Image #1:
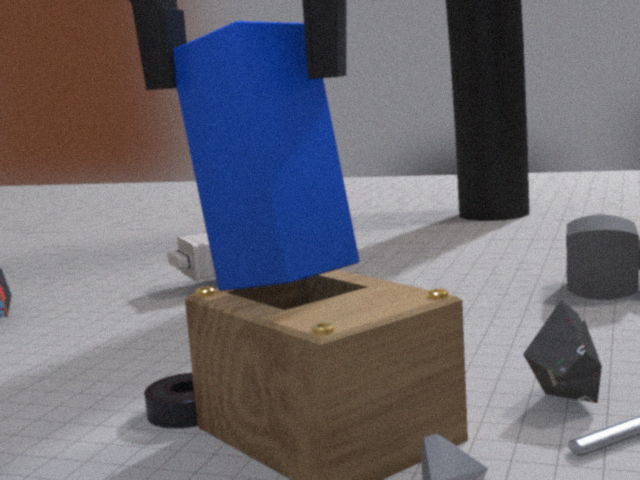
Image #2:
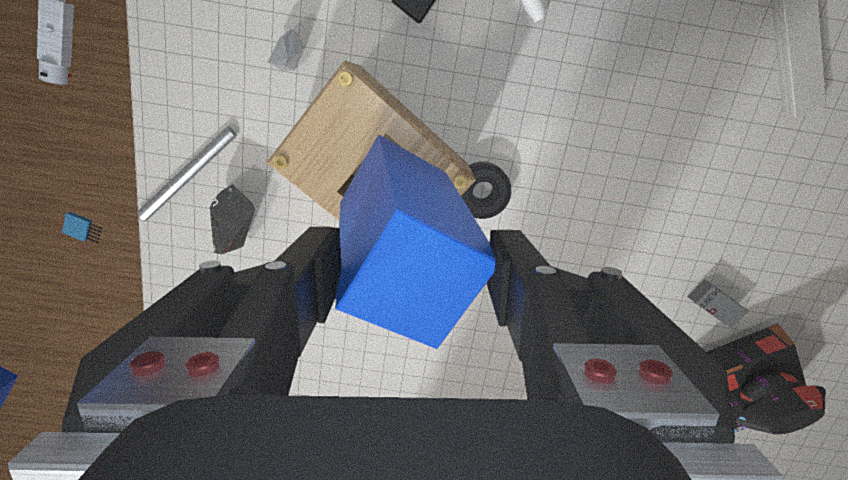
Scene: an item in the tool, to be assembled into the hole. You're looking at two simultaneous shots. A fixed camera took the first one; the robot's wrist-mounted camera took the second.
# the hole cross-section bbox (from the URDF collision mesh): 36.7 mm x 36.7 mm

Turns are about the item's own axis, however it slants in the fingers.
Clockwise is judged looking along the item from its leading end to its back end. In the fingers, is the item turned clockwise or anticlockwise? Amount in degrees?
31.1 degrees anticlockwise
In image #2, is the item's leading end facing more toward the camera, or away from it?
away
